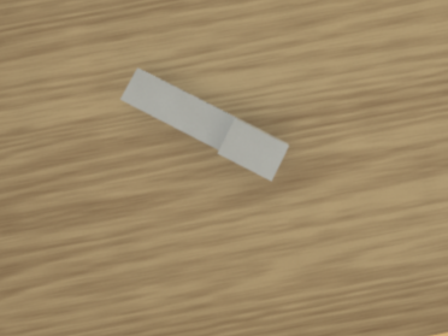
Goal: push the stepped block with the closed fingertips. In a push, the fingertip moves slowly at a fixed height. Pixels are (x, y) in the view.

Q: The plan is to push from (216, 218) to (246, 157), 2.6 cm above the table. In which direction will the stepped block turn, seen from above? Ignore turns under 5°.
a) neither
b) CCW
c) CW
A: b
